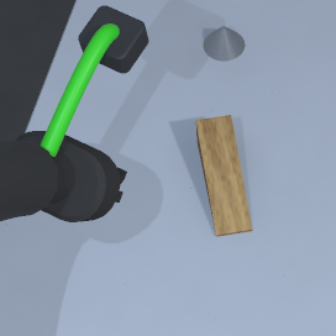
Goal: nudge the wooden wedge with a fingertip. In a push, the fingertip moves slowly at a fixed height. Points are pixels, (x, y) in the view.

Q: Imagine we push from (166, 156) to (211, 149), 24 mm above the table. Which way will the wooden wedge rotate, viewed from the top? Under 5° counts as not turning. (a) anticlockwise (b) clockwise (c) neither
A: b
